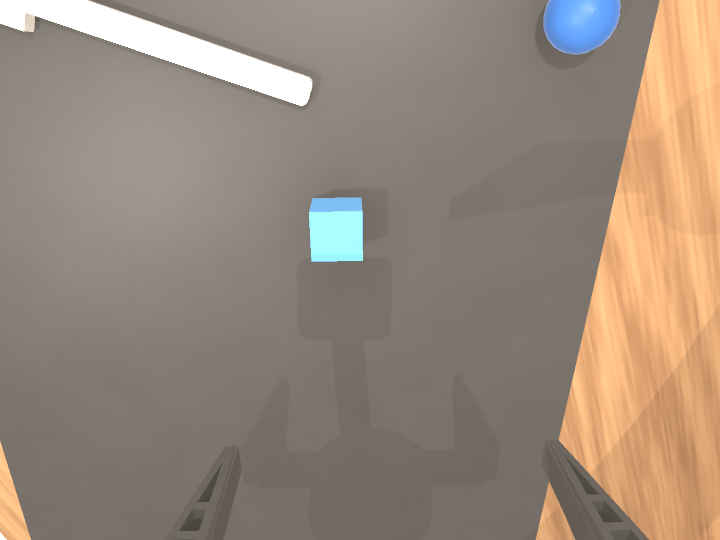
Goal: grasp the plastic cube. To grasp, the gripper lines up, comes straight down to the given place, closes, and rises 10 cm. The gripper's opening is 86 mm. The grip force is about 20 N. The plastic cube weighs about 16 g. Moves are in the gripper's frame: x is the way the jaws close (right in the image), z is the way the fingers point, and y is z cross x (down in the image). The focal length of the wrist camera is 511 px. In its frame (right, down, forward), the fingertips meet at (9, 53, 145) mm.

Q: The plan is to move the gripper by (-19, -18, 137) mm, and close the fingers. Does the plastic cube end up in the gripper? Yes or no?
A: Yes

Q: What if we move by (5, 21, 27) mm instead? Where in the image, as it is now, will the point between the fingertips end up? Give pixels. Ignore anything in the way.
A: (400, 445)

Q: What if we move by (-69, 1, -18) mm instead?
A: (121, 516)
